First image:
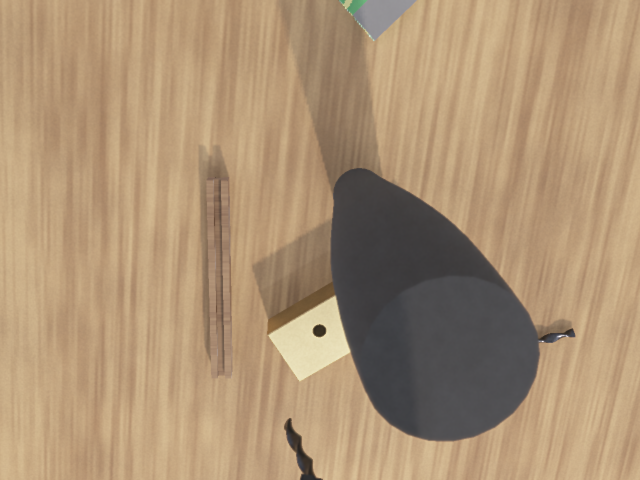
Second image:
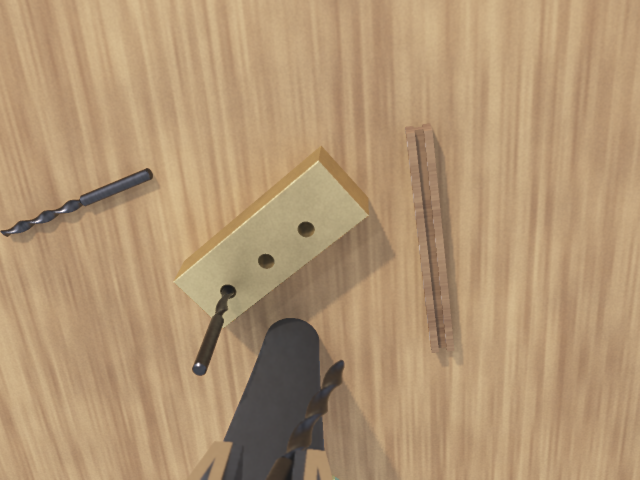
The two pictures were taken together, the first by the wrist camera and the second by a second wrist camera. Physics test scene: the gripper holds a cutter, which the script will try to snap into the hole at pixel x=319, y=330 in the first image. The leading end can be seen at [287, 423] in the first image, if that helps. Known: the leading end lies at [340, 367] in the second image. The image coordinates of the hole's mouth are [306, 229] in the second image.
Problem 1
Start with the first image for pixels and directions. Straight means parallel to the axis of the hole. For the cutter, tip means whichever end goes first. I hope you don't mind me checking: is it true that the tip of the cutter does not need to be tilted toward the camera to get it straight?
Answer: Yes
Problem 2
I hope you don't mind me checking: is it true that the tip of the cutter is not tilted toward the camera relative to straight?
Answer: No
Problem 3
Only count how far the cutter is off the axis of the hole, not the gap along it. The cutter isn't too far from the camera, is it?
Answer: No, it isn't.
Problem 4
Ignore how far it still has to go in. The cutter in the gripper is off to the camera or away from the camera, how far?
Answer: To the camera, 3.4 mm.
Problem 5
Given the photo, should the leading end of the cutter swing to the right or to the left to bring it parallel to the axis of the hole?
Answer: Right
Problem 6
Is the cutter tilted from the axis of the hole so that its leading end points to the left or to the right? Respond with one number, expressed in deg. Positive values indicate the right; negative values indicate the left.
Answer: -14
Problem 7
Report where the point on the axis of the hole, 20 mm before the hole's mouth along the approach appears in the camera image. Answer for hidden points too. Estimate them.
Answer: [322, 354]
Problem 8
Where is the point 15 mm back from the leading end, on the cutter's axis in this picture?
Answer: [303, 458]
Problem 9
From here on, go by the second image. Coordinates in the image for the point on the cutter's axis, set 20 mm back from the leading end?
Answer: [308, 426]
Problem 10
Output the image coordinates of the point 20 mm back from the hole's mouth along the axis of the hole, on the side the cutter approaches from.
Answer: [300, 259]
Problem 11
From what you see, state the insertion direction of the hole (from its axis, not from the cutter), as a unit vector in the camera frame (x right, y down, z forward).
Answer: [0.06, -0.42, 0.91]
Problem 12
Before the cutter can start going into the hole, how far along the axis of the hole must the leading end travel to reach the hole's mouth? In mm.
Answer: 68.6 mm
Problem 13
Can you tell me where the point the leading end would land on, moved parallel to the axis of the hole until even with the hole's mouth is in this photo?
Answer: [347, 231]
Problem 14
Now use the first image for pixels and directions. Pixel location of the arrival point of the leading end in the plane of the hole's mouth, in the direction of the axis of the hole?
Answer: [286, 324]
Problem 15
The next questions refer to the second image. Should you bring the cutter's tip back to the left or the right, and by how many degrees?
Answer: The left, 15°
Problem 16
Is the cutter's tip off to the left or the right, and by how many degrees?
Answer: The right, 15°
